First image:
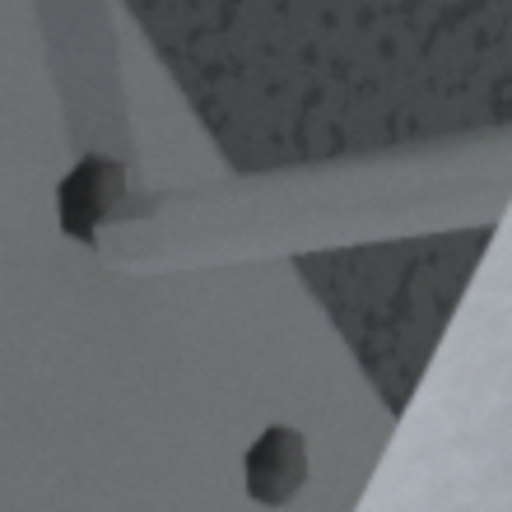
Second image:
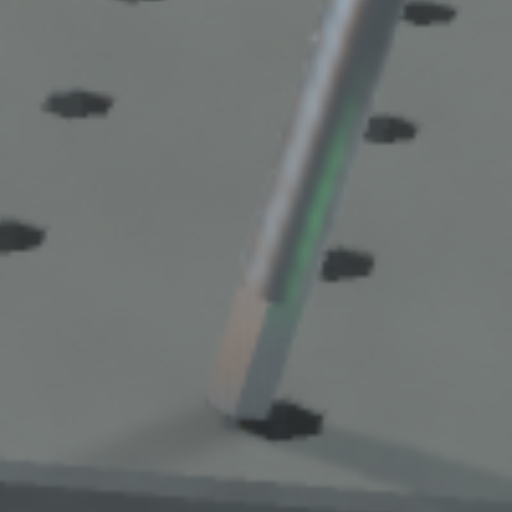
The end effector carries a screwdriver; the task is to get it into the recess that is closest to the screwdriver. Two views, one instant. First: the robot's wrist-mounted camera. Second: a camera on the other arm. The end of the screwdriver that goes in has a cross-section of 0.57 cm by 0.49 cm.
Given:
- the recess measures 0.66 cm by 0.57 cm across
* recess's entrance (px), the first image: x=96, y=200
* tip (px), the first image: x=127, y=238
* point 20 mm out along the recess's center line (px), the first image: x=291, y=219
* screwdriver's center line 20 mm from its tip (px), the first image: x=265, y=214
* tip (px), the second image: x=236, y=405
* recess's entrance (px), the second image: x=282, y=419
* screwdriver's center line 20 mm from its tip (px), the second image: x=312, y=165
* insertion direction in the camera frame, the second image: [-0.06, 0.88, 0.47]
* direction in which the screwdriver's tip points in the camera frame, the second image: [-0.32, 0.86, 0.41]
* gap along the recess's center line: 1 mm
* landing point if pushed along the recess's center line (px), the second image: x=236, y=414
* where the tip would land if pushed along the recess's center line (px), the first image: x=120, y=237
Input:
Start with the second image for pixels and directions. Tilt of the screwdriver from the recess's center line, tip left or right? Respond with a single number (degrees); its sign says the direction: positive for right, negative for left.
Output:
-16
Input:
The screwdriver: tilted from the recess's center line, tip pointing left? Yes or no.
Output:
yes
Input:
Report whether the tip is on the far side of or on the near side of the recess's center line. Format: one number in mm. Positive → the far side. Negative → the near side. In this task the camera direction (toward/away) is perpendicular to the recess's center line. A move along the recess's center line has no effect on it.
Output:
1
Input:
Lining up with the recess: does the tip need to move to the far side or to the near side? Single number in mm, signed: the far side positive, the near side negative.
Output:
-1
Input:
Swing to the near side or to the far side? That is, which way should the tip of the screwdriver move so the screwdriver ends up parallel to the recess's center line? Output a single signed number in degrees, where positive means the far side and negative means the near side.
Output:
1
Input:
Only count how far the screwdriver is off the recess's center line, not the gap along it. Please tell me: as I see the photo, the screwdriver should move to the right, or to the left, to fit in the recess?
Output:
To the right
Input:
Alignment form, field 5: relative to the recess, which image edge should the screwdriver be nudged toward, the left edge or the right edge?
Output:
Right edge
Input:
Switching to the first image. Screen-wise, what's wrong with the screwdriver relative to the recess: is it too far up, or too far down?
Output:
It's too far down on the screen.
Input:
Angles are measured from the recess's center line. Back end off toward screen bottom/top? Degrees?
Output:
Toward screen top, 7°
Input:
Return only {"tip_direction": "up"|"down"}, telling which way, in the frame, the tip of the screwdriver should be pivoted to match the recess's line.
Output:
{"tip_direction": "up"}
